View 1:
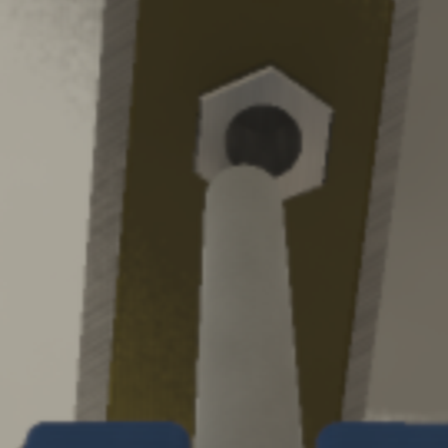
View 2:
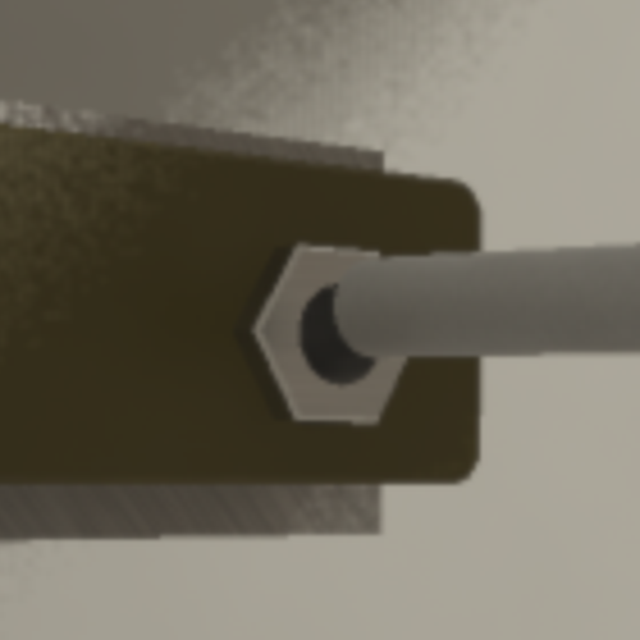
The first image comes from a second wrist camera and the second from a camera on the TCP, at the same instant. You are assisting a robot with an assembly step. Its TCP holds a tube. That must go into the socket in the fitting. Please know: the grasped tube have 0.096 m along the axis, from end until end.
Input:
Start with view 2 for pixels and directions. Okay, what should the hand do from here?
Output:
Shift the tube 2 mm toward the bottom of the picture and 4 mm further from the camera. Then push it straight in.

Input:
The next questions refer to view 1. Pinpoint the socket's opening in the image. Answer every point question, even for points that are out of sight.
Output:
(263, 142)

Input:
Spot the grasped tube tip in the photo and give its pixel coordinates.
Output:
(243, 201)

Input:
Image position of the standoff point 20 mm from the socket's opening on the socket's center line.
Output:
(263, 200)

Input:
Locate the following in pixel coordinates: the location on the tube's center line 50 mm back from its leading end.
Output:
(247, 404)

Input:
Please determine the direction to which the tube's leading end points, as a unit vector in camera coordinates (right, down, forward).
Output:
[-0.03, -0.36, 0.93]

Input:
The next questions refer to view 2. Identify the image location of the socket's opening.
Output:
(341, 334)

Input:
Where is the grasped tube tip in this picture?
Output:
(375, 308)

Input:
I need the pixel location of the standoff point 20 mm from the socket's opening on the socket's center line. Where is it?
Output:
(498, 327)

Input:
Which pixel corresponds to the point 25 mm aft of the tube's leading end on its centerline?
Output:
(587, 300)

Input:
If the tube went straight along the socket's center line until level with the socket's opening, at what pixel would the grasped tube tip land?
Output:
(303, 312)

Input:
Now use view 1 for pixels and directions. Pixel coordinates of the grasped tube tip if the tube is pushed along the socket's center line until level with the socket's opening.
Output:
(244, 174)

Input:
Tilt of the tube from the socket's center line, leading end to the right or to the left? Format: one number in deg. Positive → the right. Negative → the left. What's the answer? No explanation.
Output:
-1
